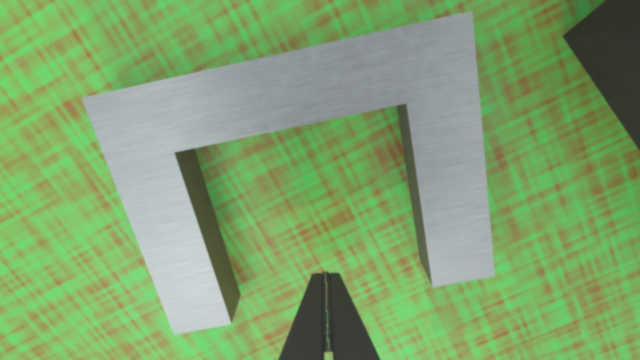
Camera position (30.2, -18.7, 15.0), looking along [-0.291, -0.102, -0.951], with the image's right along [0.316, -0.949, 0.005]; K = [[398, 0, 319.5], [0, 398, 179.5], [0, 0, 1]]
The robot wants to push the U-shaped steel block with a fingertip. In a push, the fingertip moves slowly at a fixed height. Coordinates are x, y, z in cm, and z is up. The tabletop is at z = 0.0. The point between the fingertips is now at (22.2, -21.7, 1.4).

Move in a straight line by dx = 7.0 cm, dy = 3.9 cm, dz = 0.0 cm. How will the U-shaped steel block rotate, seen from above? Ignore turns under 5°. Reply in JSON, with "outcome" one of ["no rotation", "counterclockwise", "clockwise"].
{"outcome": "no rotation"}
